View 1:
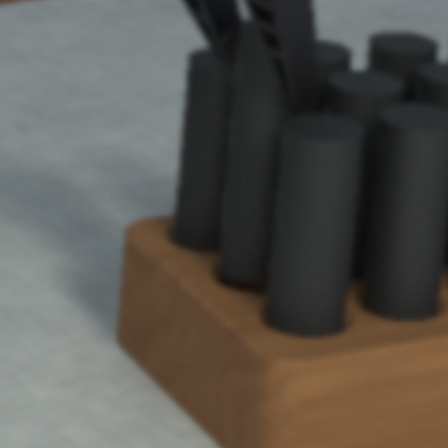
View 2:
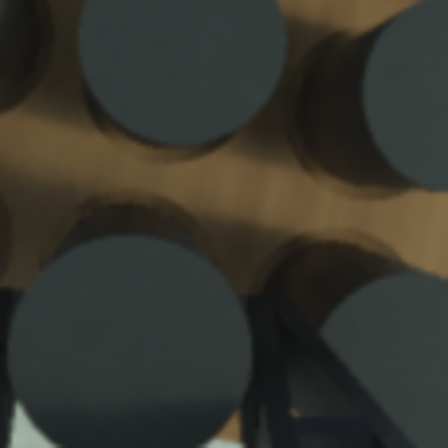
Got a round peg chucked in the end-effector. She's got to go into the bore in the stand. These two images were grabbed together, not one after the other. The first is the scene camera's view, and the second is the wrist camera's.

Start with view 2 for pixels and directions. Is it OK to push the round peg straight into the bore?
Yes. It's lined up and straight, so slide it straight in.
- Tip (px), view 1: (256, 267)
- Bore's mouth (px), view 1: (255, 275)
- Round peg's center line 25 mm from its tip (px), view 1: (264, 180)
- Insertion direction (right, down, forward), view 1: [-0.11, 0.98, 0.16]
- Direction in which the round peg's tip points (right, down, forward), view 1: [-0.11, 0.98, 0.16]
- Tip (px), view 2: (128, 280)
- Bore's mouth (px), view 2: (128, 278)
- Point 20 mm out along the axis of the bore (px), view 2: (127, 292)
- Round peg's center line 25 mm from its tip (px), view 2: (128, 300)
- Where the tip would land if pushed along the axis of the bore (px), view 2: (128, 279)
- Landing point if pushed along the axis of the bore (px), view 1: (255, 275)
